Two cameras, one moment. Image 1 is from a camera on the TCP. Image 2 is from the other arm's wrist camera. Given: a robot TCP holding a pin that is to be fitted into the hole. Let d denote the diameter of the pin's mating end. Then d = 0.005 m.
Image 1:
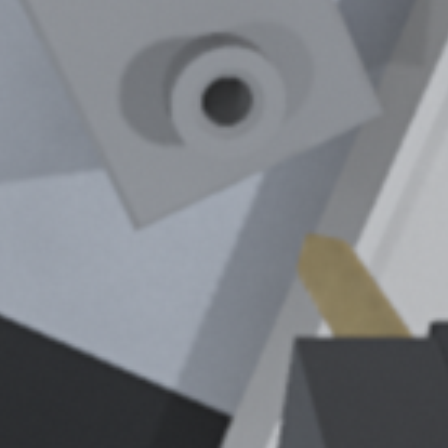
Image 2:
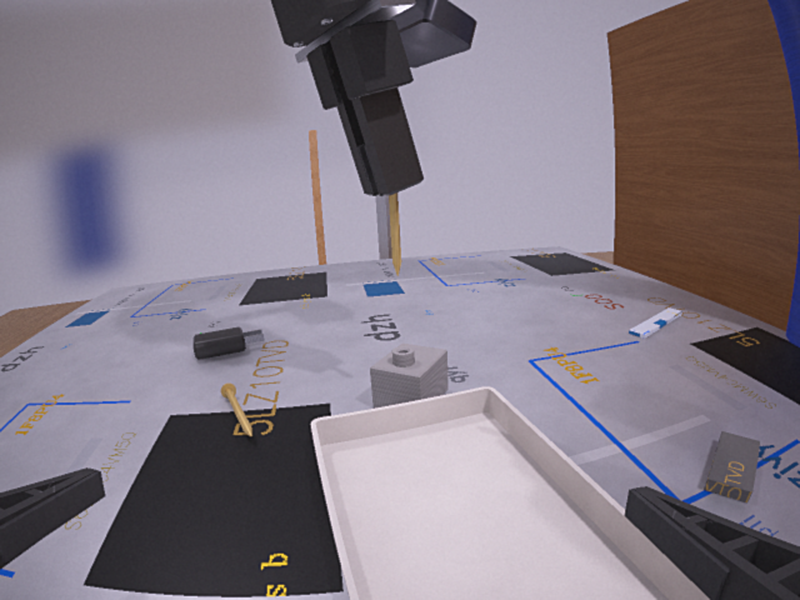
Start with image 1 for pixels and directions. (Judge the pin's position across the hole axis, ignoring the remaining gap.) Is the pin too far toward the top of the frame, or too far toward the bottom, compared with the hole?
Too far toward the bottom

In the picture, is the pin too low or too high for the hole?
It's too low in the picture.
